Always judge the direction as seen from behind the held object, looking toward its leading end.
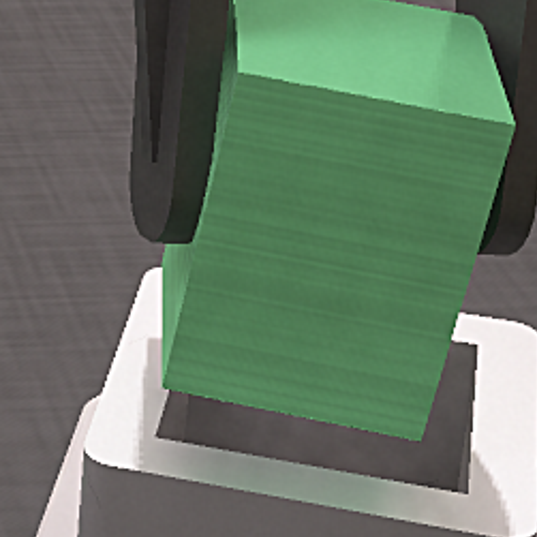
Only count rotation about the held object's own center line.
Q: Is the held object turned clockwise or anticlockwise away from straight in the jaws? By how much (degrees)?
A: Clockwise, 17 deg

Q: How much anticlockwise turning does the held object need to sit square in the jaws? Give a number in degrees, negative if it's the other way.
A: 17
